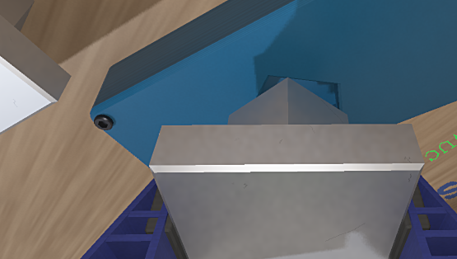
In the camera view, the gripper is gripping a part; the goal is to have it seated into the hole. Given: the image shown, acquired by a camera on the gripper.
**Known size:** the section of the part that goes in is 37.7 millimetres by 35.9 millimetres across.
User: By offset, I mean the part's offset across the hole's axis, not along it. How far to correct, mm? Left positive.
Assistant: -3.0 mm
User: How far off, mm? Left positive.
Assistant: 3.0 mm
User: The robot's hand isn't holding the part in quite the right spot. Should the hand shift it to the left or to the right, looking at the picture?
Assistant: It should shift it to the right.
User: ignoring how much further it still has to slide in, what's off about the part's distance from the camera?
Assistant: it's too close
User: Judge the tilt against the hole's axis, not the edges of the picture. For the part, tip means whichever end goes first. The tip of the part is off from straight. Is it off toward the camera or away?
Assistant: away
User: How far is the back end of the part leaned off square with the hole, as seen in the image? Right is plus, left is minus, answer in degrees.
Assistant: -2°
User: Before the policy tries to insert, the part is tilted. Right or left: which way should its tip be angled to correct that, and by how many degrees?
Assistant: Left, 2 degrees
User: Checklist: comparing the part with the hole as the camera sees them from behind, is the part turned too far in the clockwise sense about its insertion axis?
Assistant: Yes
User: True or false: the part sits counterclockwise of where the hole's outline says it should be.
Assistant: False.
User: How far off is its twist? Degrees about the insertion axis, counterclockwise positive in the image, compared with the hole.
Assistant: -27
